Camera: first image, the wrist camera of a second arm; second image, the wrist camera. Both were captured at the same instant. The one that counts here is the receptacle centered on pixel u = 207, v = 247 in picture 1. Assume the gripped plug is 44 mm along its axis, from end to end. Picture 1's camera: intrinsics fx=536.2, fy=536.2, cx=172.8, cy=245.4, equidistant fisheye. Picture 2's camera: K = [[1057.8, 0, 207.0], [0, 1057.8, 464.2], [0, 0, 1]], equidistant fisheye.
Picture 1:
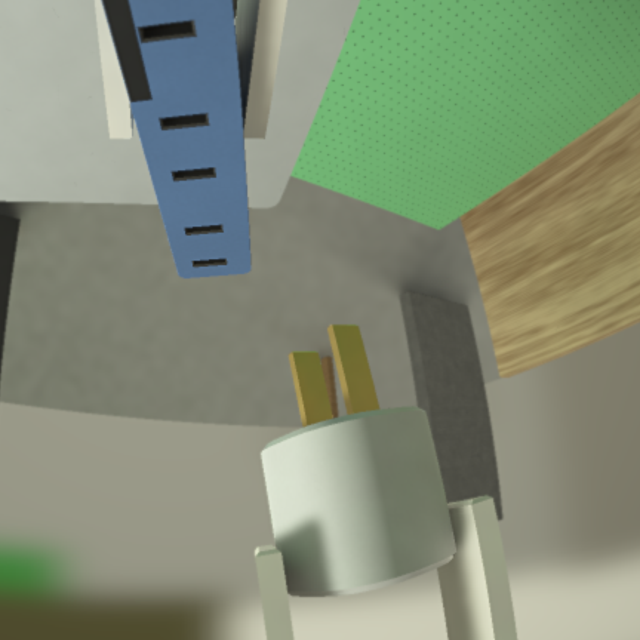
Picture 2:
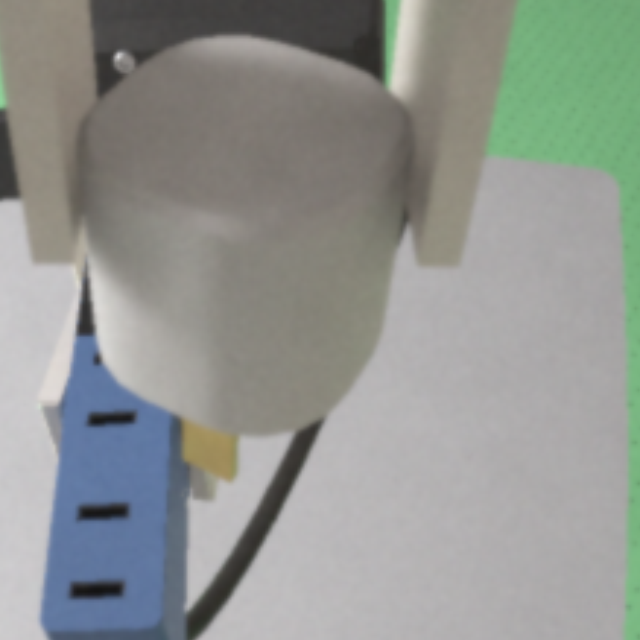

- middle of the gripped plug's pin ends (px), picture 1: x=322, y=339
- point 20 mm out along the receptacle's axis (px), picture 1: x=210, y=336
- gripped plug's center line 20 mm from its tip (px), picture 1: x=345, y=443
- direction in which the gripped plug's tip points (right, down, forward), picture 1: [-0.11, -0.85, 0.52]
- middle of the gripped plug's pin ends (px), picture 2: x=238, y=431
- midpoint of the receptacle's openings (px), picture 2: x=100, y=549
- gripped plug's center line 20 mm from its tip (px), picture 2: x=241, y=312
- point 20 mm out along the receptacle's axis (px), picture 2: x=69, y=459
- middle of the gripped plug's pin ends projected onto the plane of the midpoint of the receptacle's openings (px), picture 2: x=252, y=539
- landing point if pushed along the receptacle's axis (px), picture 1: x=306, y=237
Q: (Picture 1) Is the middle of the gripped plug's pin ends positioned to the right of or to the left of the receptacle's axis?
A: right
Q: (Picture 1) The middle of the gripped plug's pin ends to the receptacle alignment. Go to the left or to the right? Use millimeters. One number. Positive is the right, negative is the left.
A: -20.8
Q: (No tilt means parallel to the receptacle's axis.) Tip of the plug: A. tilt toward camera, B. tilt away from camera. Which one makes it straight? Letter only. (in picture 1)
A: B
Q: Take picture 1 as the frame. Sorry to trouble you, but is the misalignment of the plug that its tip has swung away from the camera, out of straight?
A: No
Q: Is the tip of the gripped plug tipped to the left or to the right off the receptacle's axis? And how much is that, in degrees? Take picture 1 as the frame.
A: left, 6°
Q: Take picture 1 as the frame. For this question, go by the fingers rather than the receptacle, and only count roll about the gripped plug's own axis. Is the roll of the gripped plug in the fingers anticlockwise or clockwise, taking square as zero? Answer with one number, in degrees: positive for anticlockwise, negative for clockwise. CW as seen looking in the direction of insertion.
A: -30
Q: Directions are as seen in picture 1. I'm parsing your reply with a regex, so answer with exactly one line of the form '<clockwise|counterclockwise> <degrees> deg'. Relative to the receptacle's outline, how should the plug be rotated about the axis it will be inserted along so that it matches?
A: counterclockwise 30 deg
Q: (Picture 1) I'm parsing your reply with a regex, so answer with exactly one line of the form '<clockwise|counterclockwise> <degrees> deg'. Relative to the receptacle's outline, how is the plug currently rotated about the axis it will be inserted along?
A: clockwise 30 deg
